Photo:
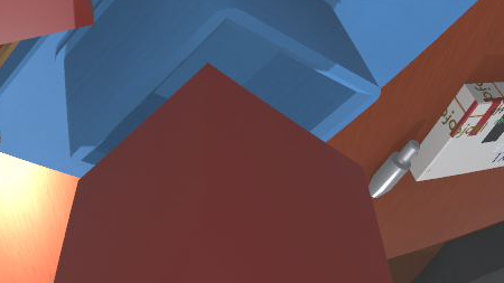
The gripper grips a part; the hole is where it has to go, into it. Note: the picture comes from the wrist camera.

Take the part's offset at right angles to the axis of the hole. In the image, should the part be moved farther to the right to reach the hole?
Yes

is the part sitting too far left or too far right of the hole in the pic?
too far left

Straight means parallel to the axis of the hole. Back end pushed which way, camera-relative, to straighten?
Away from the camera.

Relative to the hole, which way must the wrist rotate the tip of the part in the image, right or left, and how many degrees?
Left, 11.3 degrees
